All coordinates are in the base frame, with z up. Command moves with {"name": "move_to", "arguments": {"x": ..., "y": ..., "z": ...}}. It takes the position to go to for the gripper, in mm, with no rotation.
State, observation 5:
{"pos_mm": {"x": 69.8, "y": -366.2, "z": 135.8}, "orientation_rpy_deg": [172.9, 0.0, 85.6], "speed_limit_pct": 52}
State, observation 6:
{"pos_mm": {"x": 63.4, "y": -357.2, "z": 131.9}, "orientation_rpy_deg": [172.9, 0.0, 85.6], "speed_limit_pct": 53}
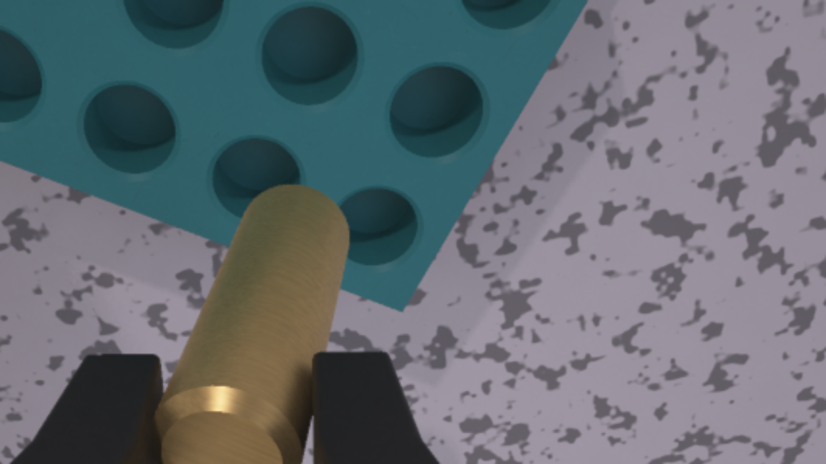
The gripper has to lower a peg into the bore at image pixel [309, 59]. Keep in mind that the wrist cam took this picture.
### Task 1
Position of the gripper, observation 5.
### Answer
{"x": 69.8, "y": -366.2, "z": 135.8}
